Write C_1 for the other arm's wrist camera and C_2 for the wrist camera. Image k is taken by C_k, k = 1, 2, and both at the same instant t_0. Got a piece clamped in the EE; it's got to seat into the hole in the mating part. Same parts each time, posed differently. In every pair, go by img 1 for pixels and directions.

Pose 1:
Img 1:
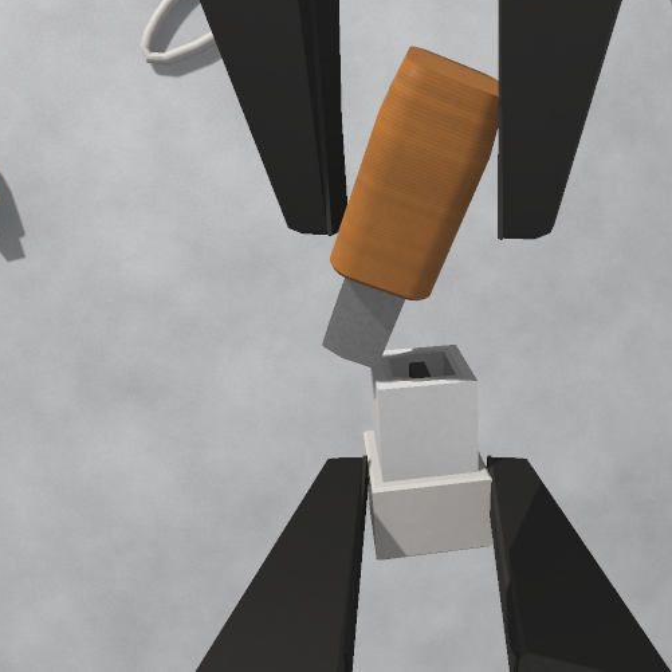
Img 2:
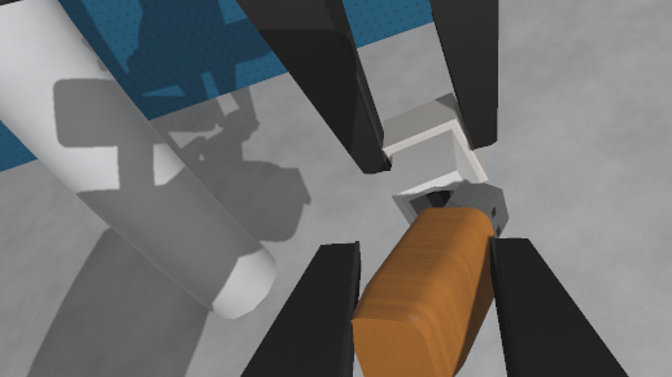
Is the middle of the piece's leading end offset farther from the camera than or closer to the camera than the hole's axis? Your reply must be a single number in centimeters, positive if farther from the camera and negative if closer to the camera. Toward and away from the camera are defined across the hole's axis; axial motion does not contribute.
-0.2

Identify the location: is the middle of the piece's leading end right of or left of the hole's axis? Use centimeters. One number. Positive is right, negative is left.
-0.9

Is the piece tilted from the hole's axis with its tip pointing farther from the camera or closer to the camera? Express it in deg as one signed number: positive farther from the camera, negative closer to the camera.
14

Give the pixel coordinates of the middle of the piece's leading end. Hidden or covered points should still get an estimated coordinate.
(352, 343)

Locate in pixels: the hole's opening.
(419, 365)

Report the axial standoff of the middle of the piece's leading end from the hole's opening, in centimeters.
0.4 cm

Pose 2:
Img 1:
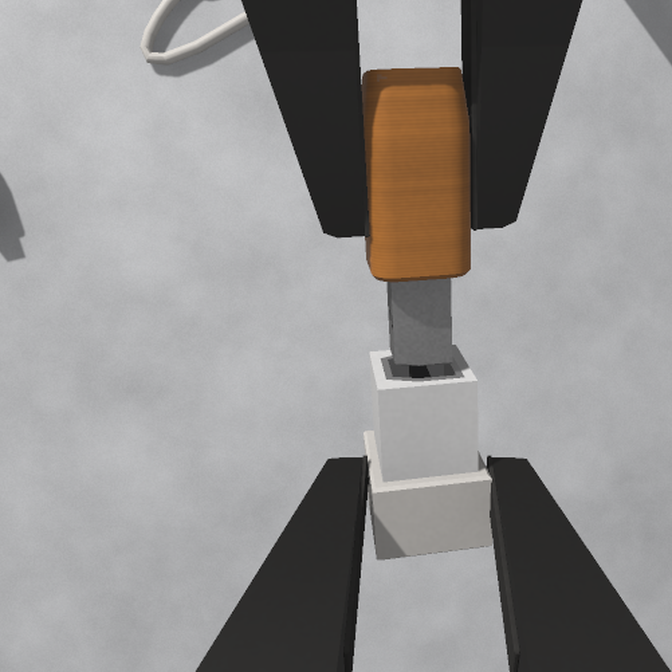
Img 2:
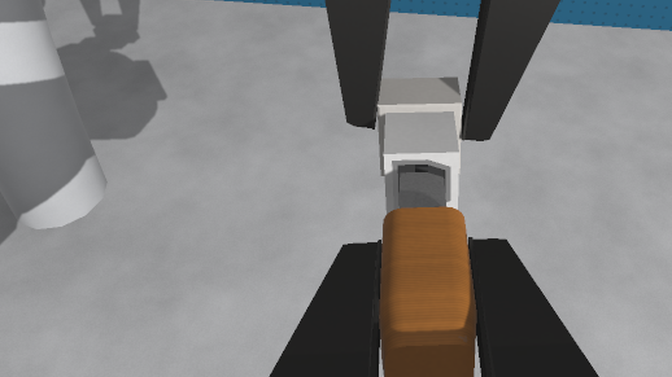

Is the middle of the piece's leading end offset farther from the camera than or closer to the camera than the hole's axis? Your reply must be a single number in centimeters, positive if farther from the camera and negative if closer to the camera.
0.0

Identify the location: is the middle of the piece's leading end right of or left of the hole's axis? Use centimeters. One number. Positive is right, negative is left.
0.0

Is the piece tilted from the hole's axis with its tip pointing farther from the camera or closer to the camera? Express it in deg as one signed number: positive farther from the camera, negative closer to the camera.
0

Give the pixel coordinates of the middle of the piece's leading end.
(419, 355)

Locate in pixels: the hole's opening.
(419, 365)

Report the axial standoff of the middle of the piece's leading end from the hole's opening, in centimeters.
0.1 cm

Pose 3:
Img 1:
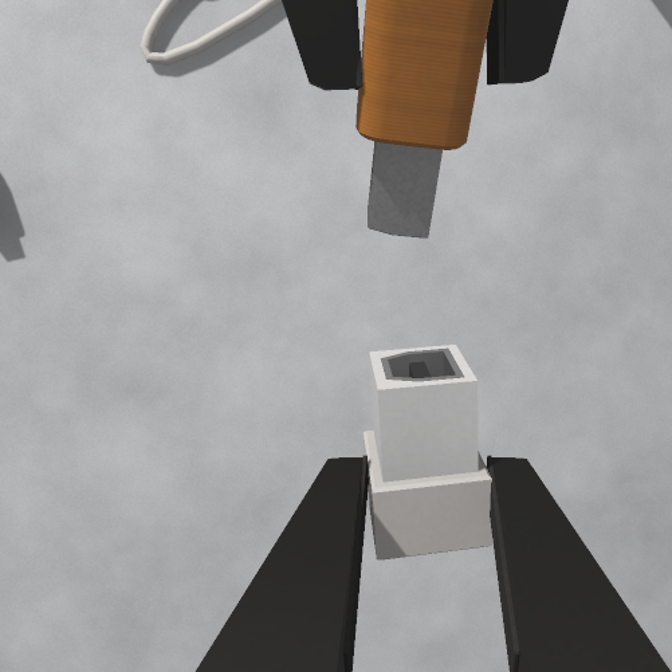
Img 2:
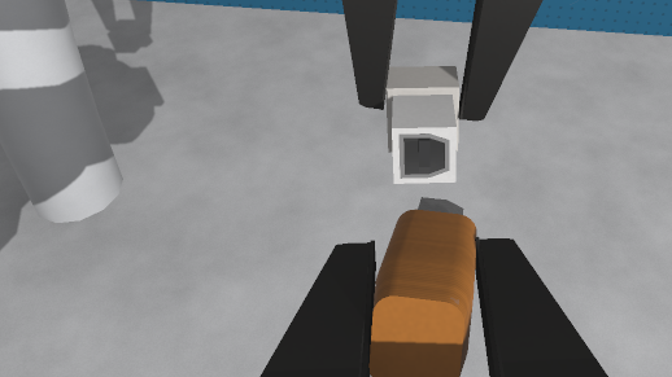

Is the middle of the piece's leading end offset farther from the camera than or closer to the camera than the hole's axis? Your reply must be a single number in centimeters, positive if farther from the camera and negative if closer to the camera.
0.0

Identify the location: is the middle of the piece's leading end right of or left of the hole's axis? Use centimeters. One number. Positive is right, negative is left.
-0.2

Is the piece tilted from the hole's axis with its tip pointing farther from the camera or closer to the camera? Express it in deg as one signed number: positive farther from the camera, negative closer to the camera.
16

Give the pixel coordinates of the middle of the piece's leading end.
(396, 221)

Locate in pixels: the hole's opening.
(419, 365)

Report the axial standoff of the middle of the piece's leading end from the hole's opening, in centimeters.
1.9 cm

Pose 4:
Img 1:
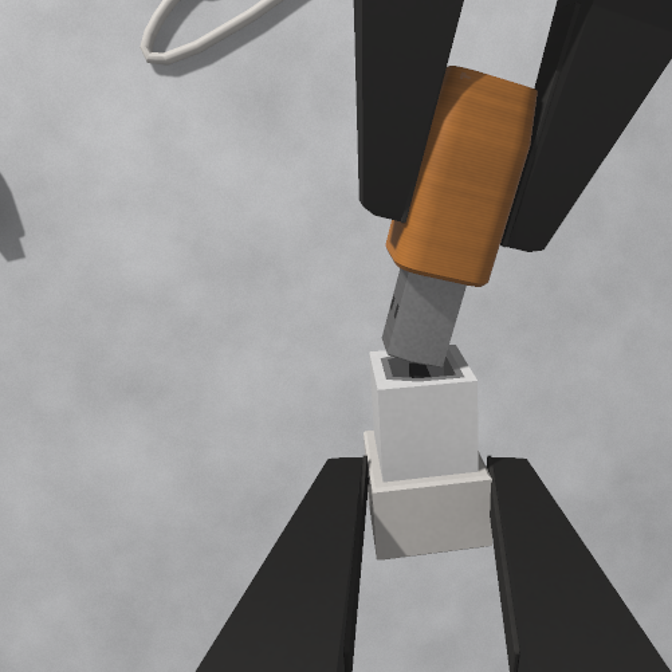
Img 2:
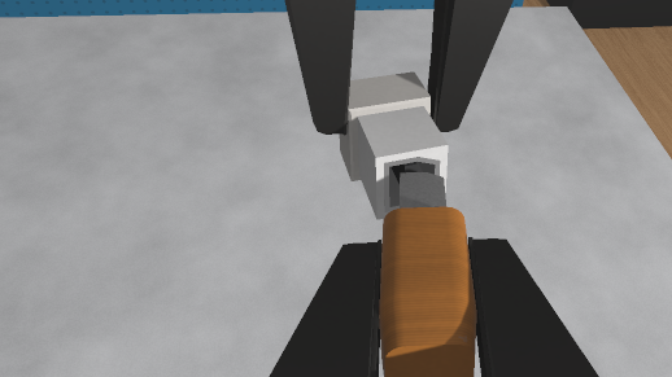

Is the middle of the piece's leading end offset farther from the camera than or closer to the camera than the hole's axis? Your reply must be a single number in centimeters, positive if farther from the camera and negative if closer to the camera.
0.0

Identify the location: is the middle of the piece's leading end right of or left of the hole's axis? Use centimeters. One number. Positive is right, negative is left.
-0.1

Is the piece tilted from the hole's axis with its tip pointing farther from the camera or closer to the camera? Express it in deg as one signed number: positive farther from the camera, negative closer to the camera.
-2

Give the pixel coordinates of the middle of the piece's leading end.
(410, 352)

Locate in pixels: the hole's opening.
(419, 365)

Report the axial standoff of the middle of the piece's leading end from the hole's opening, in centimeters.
0.2 cm

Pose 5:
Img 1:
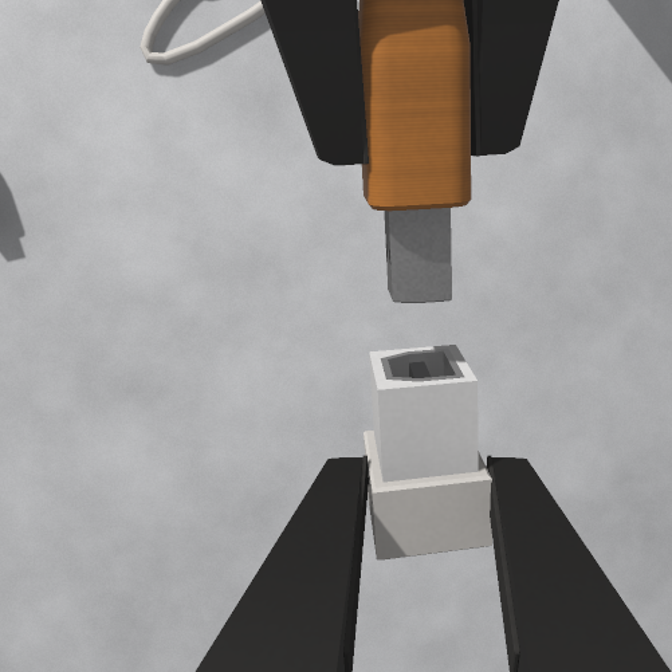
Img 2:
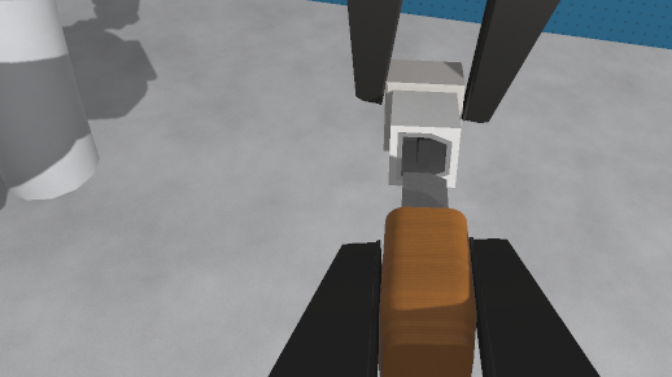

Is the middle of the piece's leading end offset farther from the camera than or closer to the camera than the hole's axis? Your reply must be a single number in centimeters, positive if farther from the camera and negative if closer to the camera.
0.0

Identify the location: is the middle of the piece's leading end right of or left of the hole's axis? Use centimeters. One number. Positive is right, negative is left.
0.0

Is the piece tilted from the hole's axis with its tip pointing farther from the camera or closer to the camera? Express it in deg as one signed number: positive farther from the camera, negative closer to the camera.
0

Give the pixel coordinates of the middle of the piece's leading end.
(418, 294)

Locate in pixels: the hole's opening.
(419, 365)

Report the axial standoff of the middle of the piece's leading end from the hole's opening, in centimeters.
1.0 cm
